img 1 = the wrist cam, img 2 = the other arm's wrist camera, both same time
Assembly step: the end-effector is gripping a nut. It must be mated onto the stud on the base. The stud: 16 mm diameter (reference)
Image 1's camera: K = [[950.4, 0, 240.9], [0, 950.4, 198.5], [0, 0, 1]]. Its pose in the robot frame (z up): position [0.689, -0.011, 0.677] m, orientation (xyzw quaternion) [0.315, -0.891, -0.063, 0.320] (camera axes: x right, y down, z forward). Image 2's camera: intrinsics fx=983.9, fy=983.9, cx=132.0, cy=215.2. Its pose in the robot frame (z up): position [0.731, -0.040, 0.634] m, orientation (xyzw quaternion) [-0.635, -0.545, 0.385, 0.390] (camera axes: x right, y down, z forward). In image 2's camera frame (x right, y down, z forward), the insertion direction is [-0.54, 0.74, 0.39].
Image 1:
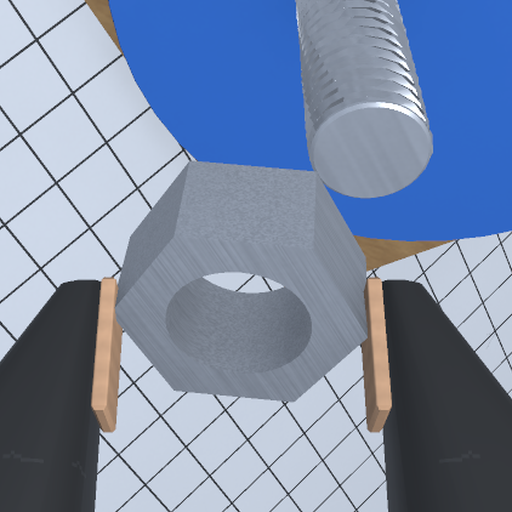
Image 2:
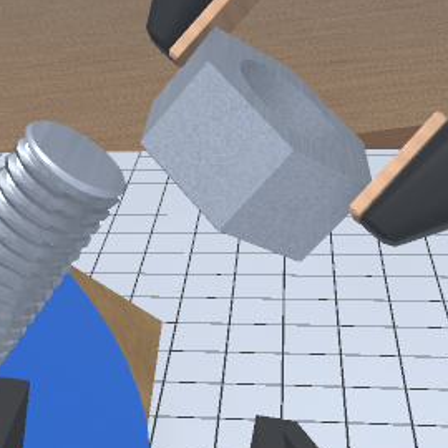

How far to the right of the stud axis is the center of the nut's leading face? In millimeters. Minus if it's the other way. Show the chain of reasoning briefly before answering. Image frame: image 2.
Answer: Leading end at (223, 180), stud at (78, 155)
Gap along the axis ≈ 8.0 mm
Pushed straight on, it lands at (188, 225)
Its miss has a component of 130.3 px to the right
Scale that way ≈ 7.51 px/mm
Offset = 130.3 / 7.51 = 17.4 mm
=> 17.4
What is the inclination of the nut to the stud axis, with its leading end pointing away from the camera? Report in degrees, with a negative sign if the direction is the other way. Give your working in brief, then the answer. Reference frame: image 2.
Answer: If it were straight, the nut would be seen about 72° from end-on
It's seen about 70° from end-on
Its back end leans 72 - 70 = 2° nearer to the camera, so its leading end points further from the camera
=> 2
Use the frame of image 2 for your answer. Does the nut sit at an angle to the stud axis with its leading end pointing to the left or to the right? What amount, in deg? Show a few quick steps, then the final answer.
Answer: Leading end at (223, 180)
10 mm back along its center line: (272, 125)
If it were straight, that would be at (268, 120)
The difference has a component of 5.8 px to the right
At about 7.85 px/mm, that's 5.8 / 7.85 = 0.7 mm
Its back end leans asin(0.7 / 10) = 4° that way, so its leading end points to the left
=> 4 deg left
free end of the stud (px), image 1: (371, 154)
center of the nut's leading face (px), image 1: (247, 245)
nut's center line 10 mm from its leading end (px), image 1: (241, 302)
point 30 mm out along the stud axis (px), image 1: (401, 335)
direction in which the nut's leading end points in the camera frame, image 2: [-0.59, 0.68, 0.43]
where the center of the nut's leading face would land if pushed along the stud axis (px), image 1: (247, 203)
